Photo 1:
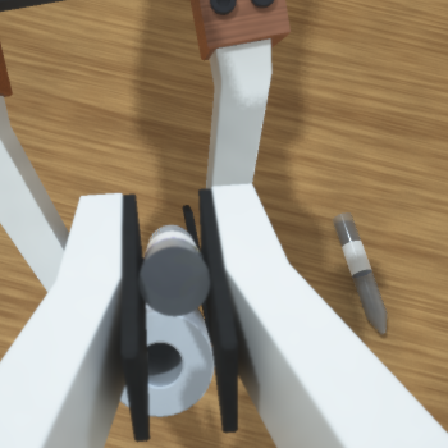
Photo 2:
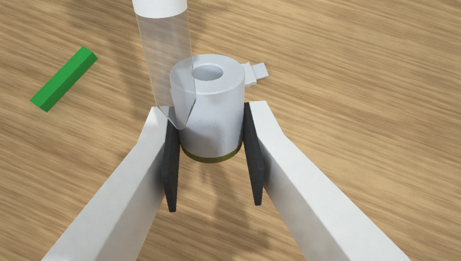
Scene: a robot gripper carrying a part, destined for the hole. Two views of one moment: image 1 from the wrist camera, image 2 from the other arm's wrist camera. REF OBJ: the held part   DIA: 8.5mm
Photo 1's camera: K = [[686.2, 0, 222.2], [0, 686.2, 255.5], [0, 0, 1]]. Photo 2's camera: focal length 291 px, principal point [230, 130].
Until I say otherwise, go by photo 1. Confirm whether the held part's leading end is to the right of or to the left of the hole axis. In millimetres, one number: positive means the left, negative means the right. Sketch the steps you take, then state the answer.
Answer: Tip at [170, 244], hole at [160, 365]
Gap along the axis ≈ 0.2 mm
Pushed straight in, it lands at [170, 244]
Its miss has a component of 11.7 px to the right
Scale that way ≈ 5.03 px/mm
Offset = 11.7 / 5.03 = 2.3 mm
Answer: -2.3
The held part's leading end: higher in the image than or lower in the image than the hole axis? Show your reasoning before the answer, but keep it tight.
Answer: Tip at [170, 244], hole at [160, 365]
Gap along the axis ≈ 0.2 mm
Pushed straight in, it lands at [170, 244]
Its miss has a component of 121.1 px toward the top of the picture
Scale that way ≈ 4.93 px/mm
Offset = 121.1 / 4.93 = 24.6 mm
Answer: higher
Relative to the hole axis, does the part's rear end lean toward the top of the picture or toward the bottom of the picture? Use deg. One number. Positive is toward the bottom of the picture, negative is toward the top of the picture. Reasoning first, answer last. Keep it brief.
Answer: Tip at [170, 244]
50 mm back along its center line: [174, 278]
If it were straight, that would be at [173, 284]
The difference has a component of 6.0 px toward the top of the picture
At about 7.9 px/mm, that's 6.0 / 7.9 = 0.8 mm
Its rear end leans asin(0.8 / 50) = 1° that way, so its tip points toward the bottom of the picture
Answer: -1
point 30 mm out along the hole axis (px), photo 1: [158, 417]
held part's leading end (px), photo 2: [180, 126]
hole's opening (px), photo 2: [207, 71]
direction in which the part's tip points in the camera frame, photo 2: [0.00, 0.73, 0.68]
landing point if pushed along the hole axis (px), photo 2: [180, 126]
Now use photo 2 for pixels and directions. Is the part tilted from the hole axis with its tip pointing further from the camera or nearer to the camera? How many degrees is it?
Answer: 1° further
